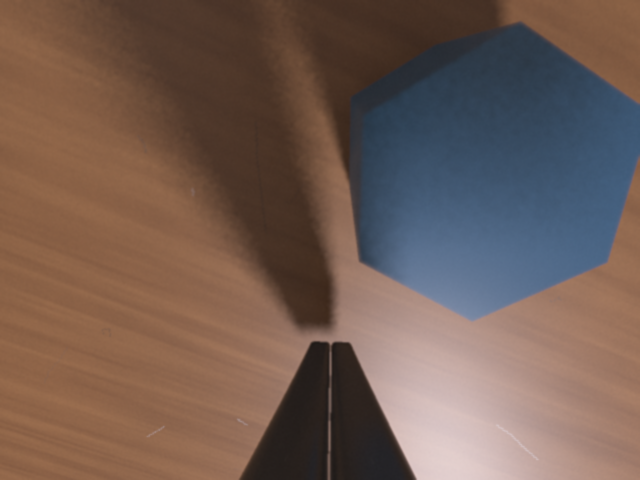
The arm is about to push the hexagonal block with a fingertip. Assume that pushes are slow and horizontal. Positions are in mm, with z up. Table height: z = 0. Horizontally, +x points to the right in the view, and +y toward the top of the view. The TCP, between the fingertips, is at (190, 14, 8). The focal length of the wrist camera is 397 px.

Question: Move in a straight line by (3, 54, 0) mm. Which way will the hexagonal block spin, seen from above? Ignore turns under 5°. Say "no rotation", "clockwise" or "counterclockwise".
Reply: clockwise

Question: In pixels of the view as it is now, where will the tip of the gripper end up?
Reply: (349, 134)

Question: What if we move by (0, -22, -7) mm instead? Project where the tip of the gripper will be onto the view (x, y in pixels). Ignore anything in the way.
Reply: (329, 410)

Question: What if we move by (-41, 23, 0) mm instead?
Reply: (148, 277)
